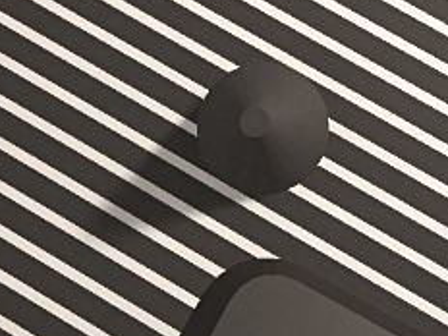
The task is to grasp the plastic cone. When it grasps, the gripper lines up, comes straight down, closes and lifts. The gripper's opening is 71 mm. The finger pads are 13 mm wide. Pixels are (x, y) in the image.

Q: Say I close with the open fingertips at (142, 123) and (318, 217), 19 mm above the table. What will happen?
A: It slips out as the fingers close.
